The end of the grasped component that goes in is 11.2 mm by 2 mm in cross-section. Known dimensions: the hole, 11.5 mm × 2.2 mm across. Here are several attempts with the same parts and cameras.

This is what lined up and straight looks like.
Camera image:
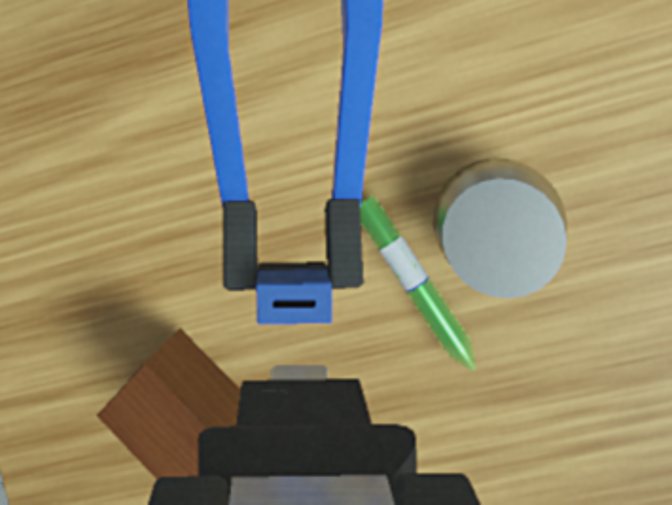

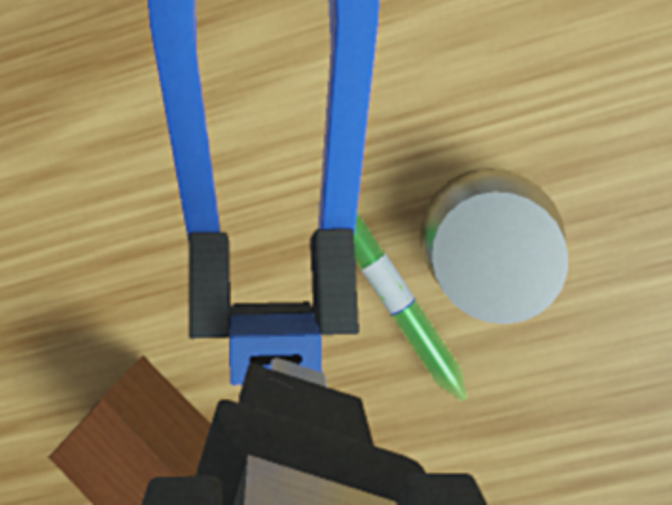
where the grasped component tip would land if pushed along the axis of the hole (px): [295, 352]
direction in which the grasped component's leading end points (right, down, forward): [0.03, 0.04, 1.00]
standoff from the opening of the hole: 1.19 cm

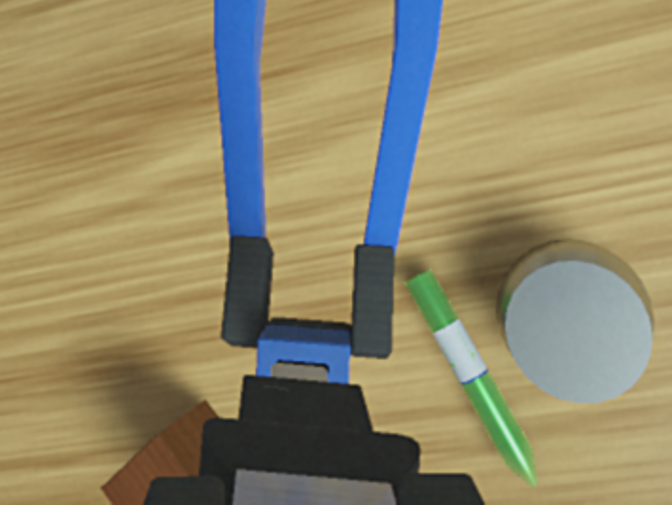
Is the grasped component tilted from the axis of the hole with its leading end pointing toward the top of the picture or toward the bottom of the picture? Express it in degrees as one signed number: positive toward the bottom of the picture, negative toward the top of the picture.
-5.5
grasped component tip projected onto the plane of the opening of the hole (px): [302, 358]
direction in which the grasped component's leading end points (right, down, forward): [0.03, 0.04, 1.00]
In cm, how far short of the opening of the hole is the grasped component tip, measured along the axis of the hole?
Hard to tell from nearly end-on: about 0.40 to 2.50 cm. A side view would help.

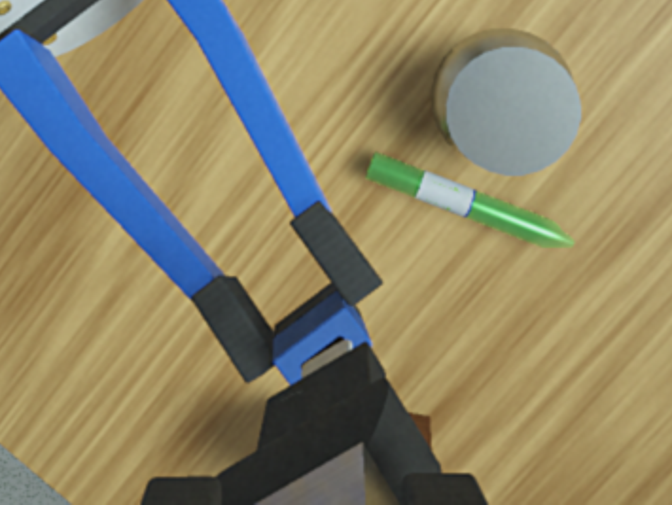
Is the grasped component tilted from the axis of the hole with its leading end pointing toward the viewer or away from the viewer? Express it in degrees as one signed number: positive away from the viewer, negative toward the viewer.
-1.7
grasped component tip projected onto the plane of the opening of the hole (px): [323, 334]
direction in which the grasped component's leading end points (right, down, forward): [0.10, 0.00, 1.00]
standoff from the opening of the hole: 1.52 cm

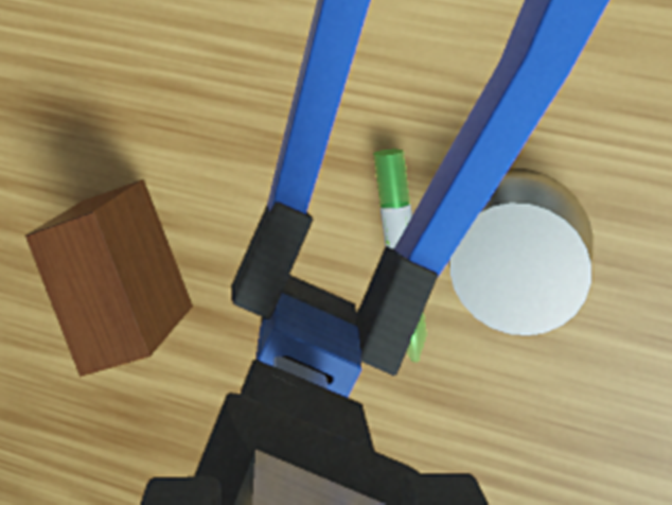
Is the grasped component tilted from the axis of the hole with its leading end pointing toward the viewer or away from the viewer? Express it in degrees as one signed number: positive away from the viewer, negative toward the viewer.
+11.7
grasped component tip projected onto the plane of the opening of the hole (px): [299, 366]
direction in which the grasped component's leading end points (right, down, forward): [0.03, 0.04, 1.00]
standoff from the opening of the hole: 0.14 cm

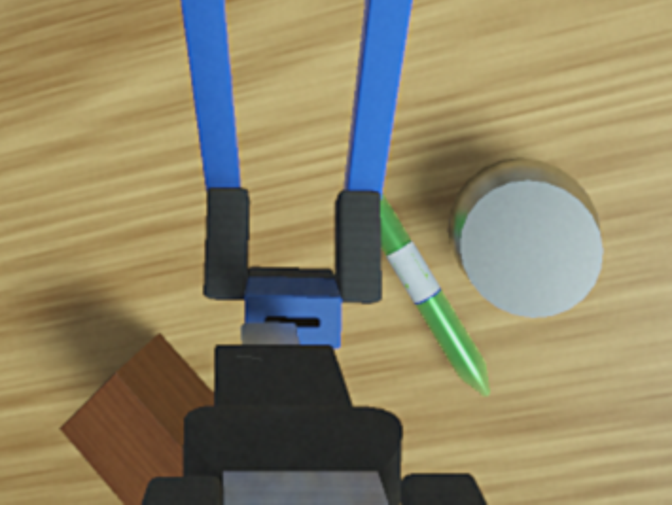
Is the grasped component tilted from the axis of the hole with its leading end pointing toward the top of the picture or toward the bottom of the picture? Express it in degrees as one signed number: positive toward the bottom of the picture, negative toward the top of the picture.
-7.0
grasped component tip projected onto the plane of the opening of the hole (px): [268, 323]
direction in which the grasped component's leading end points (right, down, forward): [-0.05, -0.08, 1.00]
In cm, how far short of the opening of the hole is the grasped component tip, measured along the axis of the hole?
Hard to tell from nearly end-on: about 0.00 to 1.60 cm. A side view would help.

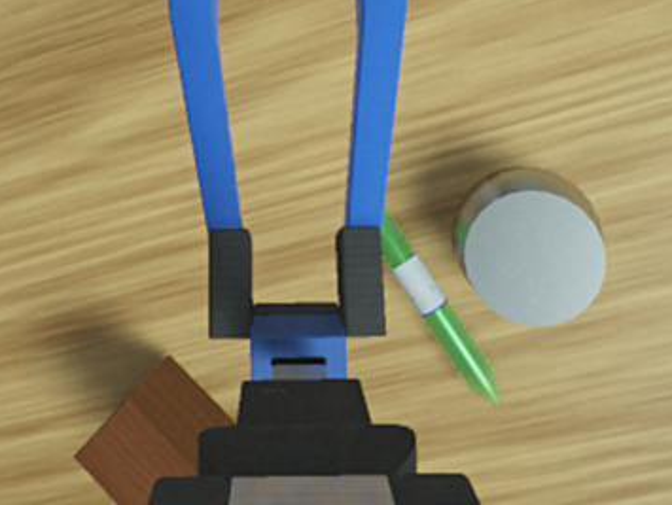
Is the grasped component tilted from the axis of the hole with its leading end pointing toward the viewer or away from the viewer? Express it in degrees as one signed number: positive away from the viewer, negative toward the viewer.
0.0
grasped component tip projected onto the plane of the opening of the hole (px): [298, 363]
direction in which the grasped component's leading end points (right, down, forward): [0.03, 0.04, 1.00]
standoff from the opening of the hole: 0.42 cm

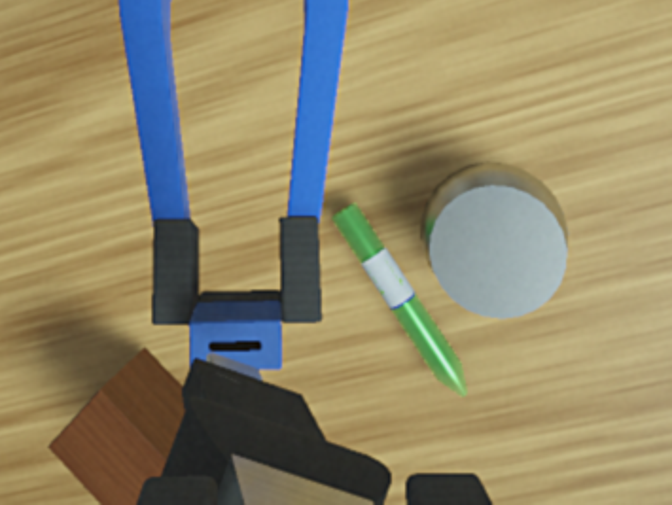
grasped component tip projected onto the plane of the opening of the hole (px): [235, 346]
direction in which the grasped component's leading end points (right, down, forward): [-0.14, 0.02, 0.99]
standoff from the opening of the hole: 1.24 cm
